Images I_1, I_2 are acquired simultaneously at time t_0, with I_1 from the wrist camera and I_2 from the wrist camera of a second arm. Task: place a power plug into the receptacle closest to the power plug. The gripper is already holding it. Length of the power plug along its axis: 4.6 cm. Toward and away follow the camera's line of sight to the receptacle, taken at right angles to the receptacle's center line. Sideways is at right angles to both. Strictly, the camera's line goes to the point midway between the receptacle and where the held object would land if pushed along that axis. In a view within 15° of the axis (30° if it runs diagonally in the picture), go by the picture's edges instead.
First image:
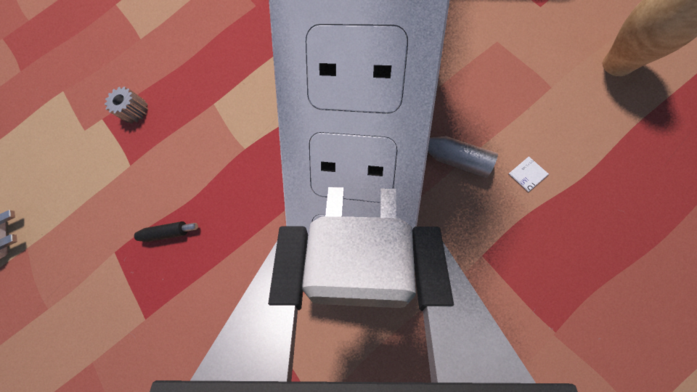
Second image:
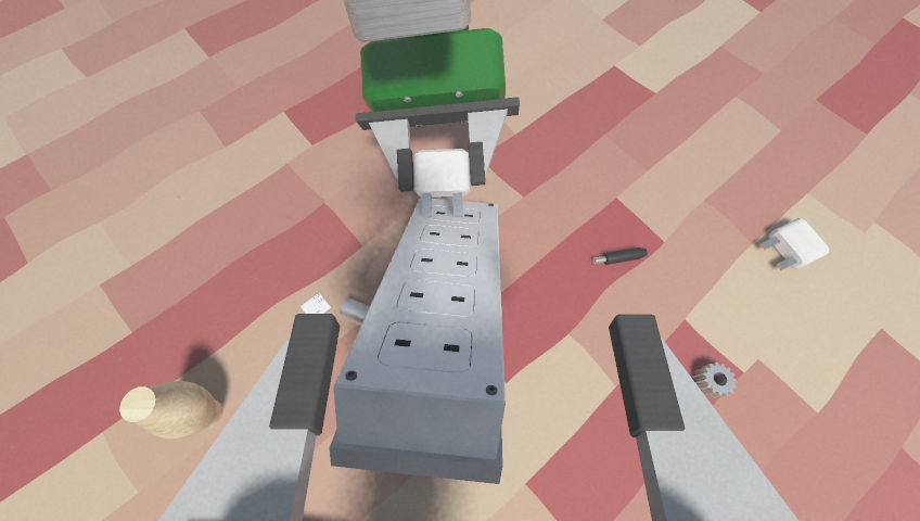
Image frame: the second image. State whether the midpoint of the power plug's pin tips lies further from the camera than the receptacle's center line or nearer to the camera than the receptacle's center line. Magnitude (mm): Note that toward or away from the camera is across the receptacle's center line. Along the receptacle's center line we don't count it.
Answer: Further, 5 mm

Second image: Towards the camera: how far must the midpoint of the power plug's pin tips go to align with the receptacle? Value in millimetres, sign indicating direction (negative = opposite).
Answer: 5

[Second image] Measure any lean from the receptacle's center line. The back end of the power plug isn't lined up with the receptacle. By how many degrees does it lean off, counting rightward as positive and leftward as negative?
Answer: -4°

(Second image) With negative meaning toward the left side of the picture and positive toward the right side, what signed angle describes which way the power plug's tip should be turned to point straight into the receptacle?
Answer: -4°

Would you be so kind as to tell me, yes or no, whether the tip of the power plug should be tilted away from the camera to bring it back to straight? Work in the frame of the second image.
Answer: Yes

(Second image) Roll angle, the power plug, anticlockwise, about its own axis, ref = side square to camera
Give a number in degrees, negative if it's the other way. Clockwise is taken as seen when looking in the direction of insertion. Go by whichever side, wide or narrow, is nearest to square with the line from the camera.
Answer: -5
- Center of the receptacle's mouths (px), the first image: [351, 168]
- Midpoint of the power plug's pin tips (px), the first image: [362, 189]
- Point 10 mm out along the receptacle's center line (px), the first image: [347, 176]
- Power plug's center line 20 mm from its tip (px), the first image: [360, 232]
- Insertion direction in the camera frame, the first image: [0.18, -0.42, 0.89]
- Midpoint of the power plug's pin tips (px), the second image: [442, 216]
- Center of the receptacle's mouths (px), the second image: [450, 235]
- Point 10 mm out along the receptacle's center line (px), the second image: [451, 221]
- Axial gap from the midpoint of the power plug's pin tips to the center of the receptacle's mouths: 11 mm
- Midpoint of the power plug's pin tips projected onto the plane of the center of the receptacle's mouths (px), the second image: [441, 231]
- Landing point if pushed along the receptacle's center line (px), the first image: [365, 179]
